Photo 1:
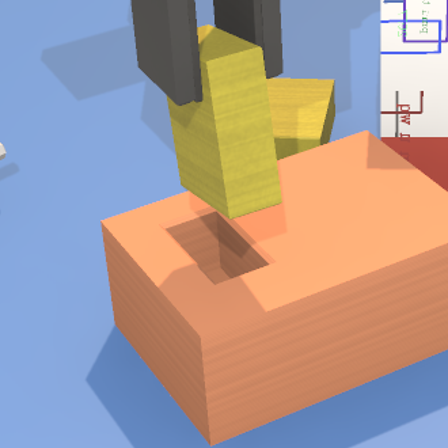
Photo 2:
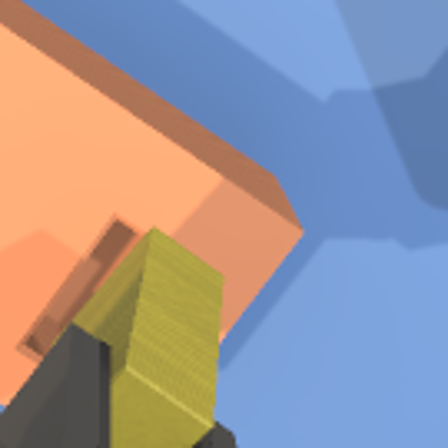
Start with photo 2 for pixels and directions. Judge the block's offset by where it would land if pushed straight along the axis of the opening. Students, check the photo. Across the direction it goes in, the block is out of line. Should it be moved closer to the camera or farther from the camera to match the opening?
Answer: Farther

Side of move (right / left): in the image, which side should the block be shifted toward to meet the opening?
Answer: Left

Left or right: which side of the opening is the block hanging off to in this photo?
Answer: right

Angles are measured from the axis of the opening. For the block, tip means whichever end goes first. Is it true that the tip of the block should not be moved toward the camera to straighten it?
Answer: Yes

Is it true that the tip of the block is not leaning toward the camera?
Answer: No

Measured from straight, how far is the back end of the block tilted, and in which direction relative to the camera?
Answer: 8°, away from the camera

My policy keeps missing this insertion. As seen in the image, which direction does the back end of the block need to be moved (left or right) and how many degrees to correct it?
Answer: Right, 8 degrees

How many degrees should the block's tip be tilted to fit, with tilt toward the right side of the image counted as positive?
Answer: -8°

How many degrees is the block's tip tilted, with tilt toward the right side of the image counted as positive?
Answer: 8°
